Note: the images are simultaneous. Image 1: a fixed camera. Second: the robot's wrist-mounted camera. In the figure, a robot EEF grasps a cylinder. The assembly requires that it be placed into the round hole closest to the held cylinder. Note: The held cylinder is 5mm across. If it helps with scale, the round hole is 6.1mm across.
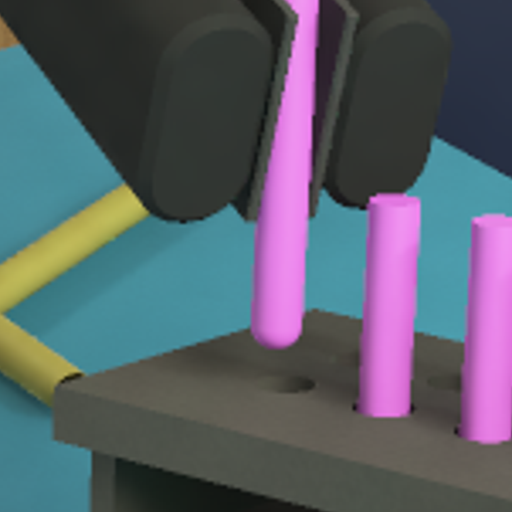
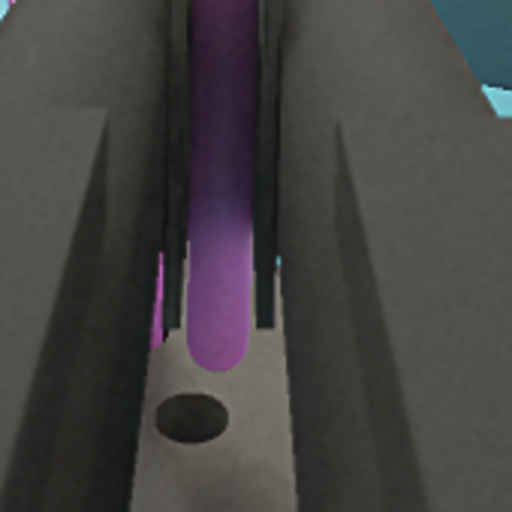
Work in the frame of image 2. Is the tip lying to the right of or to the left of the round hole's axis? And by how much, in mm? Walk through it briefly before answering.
Tip at [217, 364], round hole at [191, 417]
Gap along the axis ≈ 4.3 mm
Pushed straight in, it lands at [216, 406]
Its miss has a component of 24.5 px right
Scale that way ≈ 12.31 px/mm
Offset = 24.5 / 12.31 = 2.0 mm
Final answer: right, 2.0 mm
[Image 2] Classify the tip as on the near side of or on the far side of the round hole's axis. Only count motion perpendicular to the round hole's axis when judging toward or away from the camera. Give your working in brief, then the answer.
Image 2: tip at [217, 364], round hole at [191, 417]
Image 1: tip at [275, 348], round hole at [285, 384]
Let g be the gap along the axis, d the offset away from image 2's camera, and s the offset to the right in image 2
s ≈ 2.0 mm
In image 2 it looks 4.1 mm out along the axis: 0.75 g + 0.66 d - 0.01 s = 4.1
In image 1 it looks 3.5 mm out along the axis: 0.96 g - 0.25 d - 0.13 s = 3.5
Solving: g = 4.3 mm, d = 1.4 mm
Final answer: far side
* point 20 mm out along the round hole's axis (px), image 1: [294, 189]
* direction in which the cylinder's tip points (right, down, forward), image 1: [-0.08, 0.98, 0.16]
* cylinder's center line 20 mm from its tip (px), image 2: [222, 154]
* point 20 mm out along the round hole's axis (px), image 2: [195, 211]
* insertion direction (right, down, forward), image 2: [-0.04, 0.91, 0.42]
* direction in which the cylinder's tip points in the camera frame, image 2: [-0.04, 0.91, 0.42]
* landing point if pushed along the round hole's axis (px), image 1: [273, 390]
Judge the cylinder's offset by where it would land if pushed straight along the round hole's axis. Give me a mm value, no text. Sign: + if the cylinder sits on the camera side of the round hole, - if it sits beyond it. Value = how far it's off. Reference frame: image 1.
2.1
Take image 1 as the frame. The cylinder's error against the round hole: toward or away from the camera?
Toward
